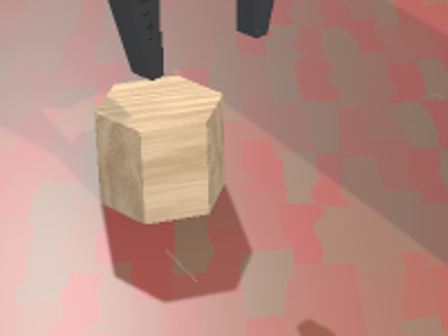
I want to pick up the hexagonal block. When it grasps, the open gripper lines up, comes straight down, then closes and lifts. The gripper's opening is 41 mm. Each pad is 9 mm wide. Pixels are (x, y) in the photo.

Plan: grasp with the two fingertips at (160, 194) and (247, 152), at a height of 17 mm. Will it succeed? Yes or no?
No
